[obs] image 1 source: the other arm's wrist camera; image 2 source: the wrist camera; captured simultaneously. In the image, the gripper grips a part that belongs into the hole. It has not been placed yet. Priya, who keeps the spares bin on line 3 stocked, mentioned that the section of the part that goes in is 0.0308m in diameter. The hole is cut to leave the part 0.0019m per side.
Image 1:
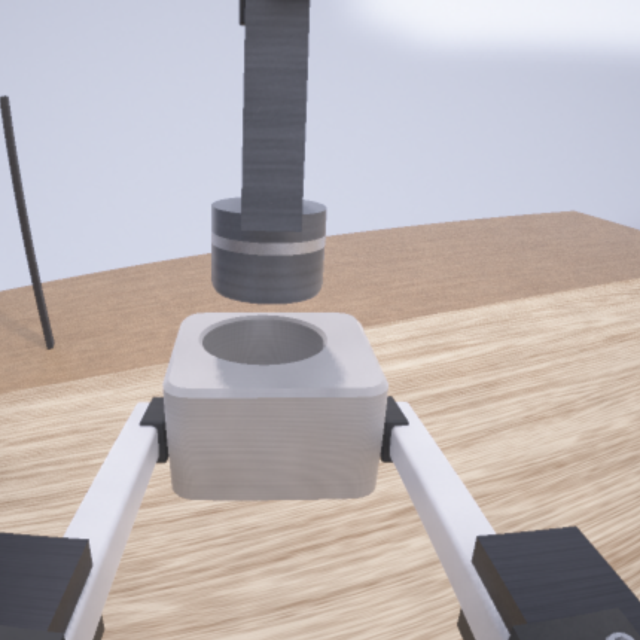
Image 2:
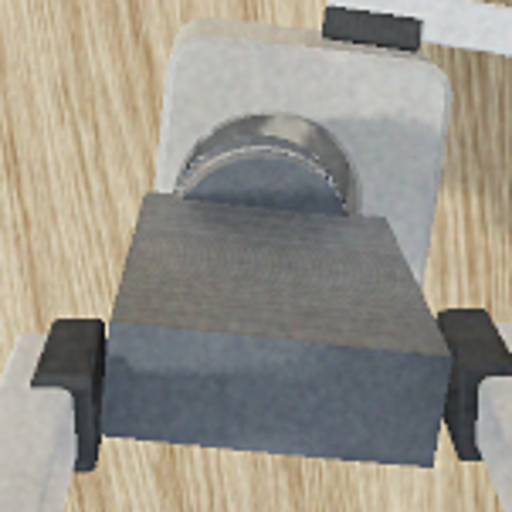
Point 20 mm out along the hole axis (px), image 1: (263,269)
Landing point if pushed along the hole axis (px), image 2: (256,197)
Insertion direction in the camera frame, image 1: [0.00, 0.91, 0.42]
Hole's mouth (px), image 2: (268,204)
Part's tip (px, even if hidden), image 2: (257,216)
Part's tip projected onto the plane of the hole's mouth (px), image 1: (266,334)

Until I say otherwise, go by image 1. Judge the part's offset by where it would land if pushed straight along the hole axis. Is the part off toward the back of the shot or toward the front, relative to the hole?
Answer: Toward the back
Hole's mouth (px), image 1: (263,337)
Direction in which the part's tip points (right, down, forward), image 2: [-0.01, -0.24, 0.97]
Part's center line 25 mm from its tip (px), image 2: (261,253)
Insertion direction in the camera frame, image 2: [-0.01, -0.26, 0.97]
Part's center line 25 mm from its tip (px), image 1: (269,198)
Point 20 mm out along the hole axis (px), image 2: (271,232)
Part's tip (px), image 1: (266,287)
